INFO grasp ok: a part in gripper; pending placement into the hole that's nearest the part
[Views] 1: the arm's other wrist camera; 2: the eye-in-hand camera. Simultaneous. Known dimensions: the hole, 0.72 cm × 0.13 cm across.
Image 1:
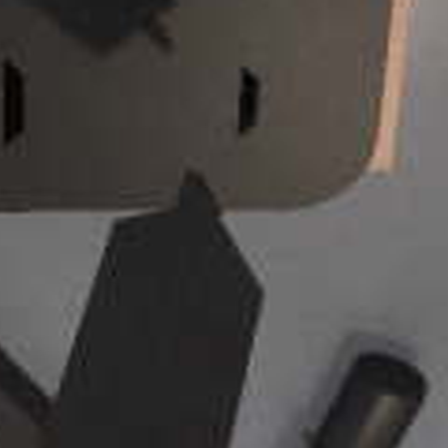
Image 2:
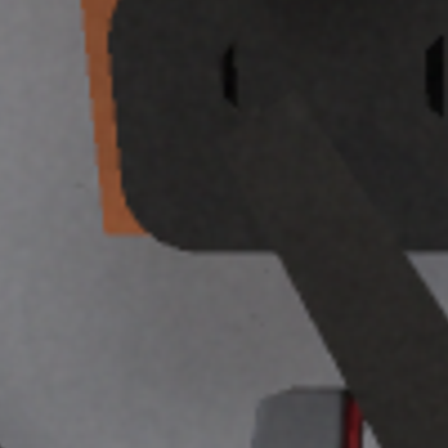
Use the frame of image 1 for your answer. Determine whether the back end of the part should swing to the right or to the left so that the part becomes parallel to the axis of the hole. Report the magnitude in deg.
18° right
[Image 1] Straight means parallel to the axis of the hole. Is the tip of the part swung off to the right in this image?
Yes.
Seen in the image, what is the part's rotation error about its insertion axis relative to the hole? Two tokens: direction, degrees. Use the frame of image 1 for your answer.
anticlockwise 28
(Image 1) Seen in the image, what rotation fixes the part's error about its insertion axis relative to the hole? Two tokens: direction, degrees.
clockwise 28
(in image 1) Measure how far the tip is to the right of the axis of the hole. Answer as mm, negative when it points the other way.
-5.1
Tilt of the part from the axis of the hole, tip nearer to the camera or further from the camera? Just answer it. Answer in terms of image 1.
nearer
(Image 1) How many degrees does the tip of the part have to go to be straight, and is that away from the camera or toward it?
4°, away from the camera
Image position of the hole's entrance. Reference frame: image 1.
(249, 102)
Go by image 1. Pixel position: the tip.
(207, 192)
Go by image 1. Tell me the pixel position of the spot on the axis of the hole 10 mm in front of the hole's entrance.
(264, 172)
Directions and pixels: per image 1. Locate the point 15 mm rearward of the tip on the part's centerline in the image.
(169, 328)
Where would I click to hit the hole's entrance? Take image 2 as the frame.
(228, 78)
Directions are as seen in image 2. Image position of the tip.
(267, 130)
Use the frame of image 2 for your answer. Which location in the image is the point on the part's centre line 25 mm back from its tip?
(326, 227)
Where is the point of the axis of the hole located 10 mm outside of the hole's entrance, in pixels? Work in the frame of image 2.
(218, 123)
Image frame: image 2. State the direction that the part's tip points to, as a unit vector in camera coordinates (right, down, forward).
[-0.29, -0.35, 0.89]
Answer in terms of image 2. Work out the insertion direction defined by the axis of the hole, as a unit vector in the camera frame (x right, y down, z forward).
[0.01, -0.48, 0.88]
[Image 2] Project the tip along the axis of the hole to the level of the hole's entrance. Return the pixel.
(277, 74)
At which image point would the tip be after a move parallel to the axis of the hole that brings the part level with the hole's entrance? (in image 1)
(192, 106)
